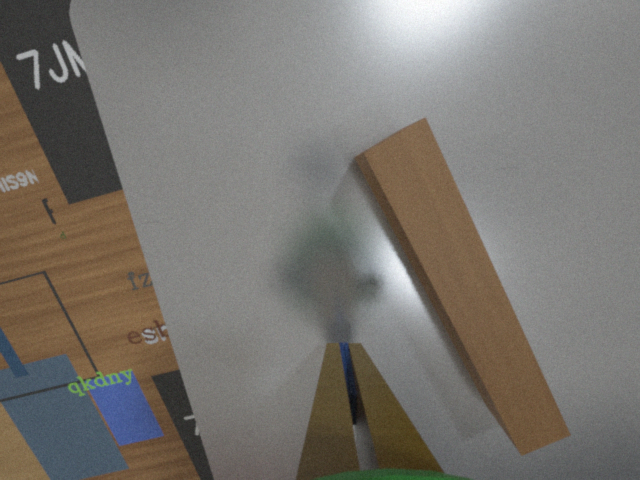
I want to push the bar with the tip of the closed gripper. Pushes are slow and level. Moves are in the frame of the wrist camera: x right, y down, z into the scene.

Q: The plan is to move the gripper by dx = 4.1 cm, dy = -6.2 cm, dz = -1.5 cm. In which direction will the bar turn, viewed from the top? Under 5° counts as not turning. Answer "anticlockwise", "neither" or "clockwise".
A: clockwise

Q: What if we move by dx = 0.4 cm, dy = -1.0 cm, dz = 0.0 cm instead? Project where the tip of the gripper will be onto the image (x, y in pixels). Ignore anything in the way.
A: [352, 332]
